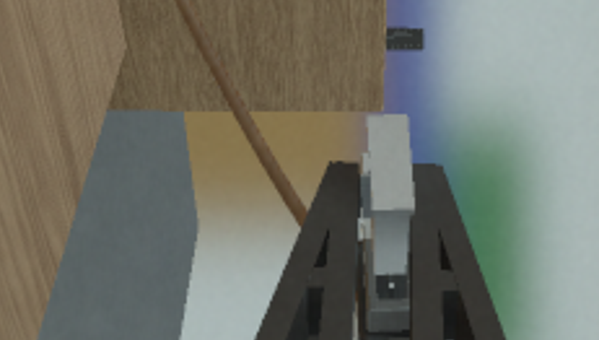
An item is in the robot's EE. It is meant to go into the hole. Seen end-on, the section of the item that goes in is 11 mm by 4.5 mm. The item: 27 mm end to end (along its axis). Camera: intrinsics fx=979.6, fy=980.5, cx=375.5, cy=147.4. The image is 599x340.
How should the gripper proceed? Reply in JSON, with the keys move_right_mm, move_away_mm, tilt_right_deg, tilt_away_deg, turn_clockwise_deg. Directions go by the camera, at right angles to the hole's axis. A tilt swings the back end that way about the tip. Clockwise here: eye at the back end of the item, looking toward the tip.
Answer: {"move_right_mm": 0.6, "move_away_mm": -1.9, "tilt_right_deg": 0, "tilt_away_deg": 0, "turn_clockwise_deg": 0}
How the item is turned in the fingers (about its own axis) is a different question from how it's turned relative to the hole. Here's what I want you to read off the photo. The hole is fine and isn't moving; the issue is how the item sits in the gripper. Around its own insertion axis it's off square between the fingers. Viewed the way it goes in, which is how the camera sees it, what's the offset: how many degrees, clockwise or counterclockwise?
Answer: 4.8 degrees counterclockwise
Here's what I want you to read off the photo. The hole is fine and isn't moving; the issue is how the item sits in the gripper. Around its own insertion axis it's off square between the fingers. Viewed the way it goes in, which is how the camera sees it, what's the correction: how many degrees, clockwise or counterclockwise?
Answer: 4.8 degrees clockwise
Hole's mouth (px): (390, 263)
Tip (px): (387, 238)
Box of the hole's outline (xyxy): [372, 227, 408, 300]
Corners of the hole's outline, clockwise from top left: (372, 228), (403, 227), (408, 298), (377, 300)
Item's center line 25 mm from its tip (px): (390, 169)
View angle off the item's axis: 19.8°
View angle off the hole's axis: 18.5°
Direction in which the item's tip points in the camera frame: [0.00, 0.42, 0.91]
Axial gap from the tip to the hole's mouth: 5.4 mm
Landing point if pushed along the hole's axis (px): (387, 250)
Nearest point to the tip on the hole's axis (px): (391, 251)
